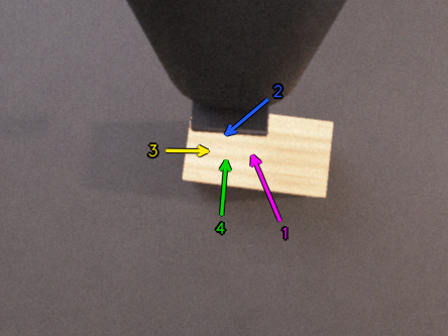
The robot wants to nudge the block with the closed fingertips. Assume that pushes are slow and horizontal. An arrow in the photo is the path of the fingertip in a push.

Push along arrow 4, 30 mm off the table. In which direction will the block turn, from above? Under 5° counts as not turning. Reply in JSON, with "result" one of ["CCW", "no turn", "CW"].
{"result": "CW"}
